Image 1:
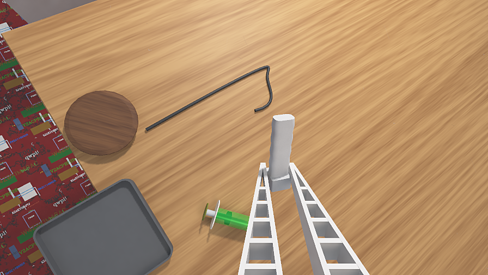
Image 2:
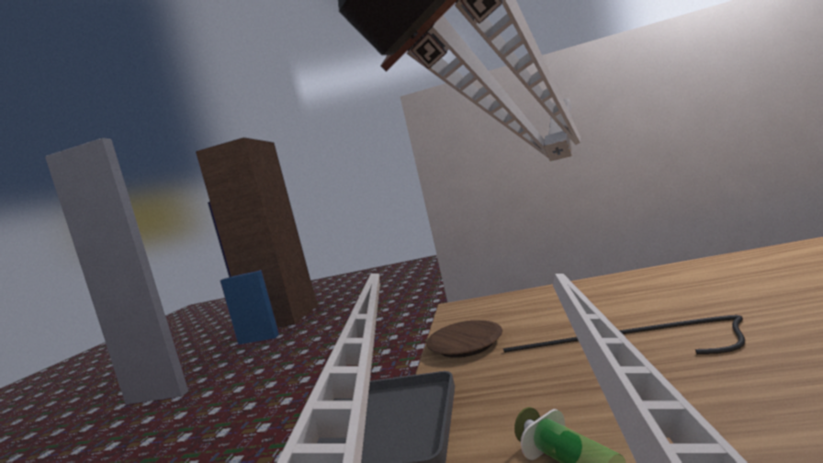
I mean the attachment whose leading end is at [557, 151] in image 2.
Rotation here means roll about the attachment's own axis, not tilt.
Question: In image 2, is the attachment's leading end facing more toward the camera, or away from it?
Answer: toward
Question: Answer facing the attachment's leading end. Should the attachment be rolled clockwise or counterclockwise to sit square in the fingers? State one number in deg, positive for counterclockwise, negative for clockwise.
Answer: +16
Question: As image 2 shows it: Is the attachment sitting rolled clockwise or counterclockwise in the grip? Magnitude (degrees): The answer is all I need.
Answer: clockwise, 16°
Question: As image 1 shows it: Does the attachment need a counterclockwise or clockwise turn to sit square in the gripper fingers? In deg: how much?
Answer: clockwise, 16°
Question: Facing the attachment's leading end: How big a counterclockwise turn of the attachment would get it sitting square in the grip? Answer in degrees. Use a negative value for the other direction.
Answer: +16
